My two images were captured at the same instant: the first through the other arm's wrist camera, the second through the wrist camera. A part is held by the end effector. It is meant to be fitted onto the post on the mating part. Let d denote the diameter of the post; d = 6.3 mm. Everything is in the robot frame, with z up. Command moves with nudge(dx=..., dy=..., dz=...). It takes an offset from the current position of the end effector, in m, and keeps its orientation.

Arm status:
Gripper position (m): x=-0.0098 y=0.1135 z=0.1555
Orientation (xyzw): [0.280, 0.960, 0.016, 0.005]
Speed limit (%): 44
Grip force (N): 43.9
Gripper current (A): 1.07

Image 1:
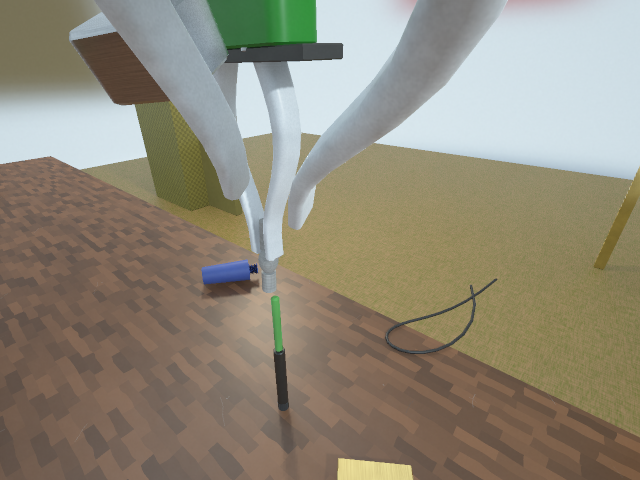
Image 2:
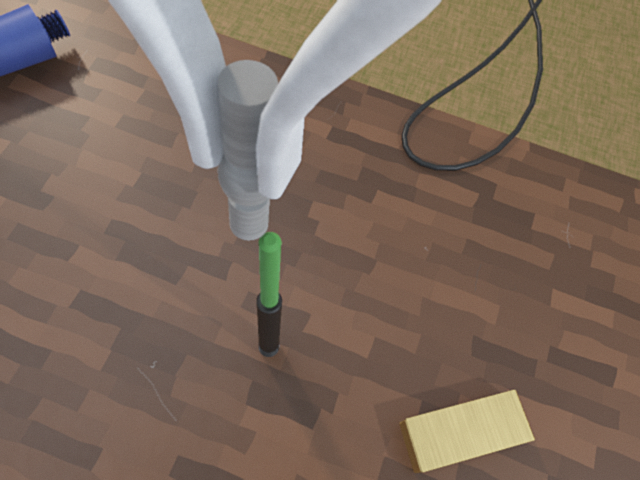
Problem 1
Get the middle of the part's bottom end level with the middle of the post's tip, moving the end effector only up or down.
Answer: nudge(dx=0.0000, dy=0.0000, dz=-0.0032)

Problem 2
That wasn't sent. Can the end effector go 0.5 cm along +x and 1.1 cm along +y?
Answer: nudge(dx=0.0050, dy=0.0110, dz=0.0000)
